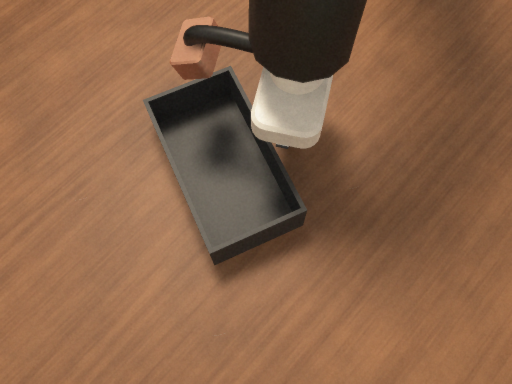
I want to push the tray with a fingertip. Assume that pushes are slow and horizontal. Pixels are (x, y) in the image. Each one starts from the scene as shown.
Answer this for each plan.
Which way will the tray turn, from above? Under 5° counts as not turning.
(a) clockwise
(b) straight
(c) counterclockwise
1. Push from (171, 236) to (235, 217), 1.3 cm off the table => c
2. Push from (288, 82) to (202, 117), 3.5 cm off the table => c
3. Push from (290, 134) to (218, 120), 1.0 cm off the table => c
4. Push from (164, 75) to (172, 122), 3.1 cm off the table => c
